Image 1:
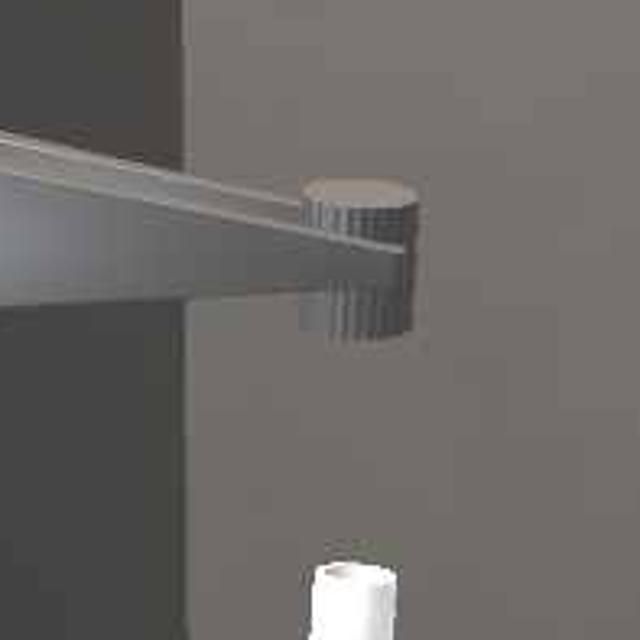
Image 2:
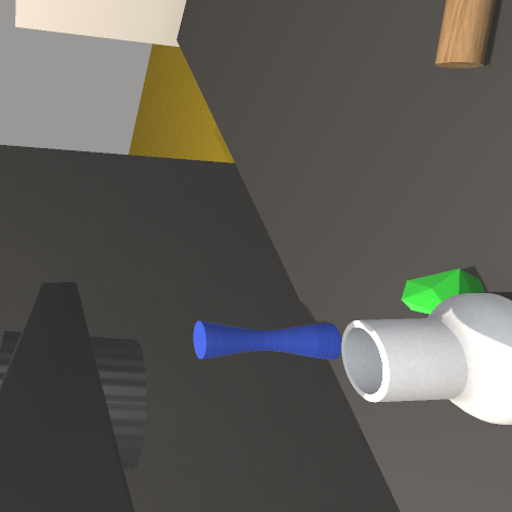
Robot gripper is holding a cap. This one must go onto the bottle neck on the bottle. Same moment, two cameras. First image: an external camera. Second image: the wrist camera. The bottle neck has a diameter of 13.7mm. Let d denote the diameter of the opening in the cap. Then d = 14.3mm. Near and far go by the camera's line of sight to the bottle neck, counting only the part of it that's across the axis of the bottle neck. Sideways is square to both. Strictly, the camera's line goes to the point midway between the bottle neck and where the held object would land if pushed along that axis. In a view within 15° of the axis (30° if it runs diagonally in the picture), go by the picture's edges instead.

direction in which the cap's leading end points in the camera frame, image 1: [-0.05, 0.96, 0.28]
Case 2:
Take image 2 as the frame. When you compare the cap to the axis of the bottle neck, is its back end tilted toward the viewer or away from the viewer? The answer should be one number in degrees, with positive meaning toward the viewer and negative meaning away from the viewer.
5.4
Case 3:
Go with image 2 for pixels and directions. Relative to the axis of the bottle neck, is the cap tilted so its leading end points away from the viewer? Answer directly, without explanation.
yes
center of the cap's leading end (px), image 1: [354, 323]
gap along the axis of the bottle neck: 41.5 mm
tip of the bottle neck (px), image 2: [362, 360]
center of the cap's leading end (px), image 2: [132, 401]
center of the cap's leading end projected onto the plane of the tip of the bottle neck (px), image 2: [369, 391]
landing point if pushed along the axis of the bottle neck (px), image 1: [337, 566]
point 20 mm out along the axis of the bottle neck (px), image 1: [364, 456]
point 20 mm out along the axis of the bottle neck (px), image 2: [253, 363]
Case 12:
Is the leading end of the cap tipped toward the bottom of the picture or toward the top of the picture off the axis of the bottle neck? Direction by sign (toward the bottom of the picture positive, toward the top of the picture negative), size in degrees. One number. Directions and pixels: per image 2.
4.6
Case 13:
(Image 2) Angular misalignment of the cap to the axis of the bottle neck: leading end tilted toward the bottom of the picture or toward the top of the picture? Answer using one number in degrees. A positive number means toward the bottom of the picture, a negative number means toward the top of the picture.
4.6
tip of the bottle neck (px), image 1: [356, 573]
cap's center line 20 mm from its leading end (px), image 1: [359, 206]
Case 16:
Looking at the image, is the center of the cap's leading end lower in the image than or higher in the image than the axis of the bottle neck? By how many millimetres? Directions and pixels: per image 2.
lower, 5.2 mm
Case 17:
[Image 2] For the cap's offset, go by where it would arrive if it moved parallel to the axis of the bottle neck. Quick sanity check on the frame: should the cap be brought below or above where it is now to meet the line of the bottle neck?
Above
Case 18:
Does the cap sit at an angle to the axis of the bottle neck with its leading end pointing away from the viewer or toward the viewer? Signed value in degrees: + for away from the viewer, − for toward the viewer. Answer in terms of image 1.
7.0
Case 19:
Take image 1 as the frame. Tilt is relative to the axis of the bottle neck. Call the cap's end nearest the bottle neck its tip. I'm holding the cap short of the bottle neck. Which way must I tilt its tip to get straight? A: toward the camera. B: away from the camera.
A
